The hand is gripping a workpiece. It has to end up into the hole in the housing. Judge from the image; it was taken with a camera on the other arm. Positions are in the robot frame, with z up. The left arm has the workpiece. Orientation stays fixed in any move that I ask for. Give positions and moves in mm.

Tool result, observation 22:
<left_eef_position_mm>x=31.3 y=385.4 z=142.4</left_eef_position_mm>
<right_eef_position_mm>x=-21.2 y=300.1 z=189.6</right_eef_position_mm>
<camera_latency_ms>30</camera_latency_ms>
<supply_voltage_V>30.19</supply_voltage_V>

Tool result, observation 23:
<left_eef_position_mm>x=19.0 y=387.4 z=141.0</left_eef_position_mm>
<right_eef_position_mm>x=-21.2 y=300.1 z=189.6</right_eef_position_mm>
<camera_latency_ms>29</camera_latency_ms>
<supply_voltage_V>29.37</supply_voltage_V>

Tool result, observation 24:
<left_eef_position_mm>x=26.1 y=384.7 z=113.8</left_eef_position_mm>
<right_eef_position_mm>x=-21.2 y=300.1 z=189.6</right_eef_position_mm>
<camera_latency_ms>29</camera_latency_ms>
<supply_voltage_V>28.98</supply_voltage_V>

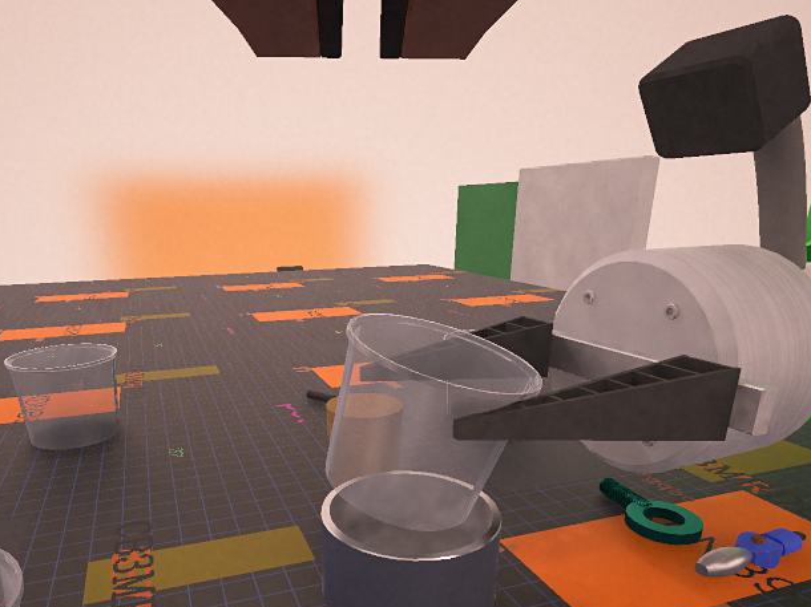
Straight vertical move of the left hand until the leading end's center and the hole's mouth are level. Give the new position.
x=26.1 y=384.7 z=105.1

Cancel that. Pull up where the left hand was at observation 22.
x=31.3 y=385.4 z=142.4

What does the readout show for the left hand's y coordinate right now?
384.7
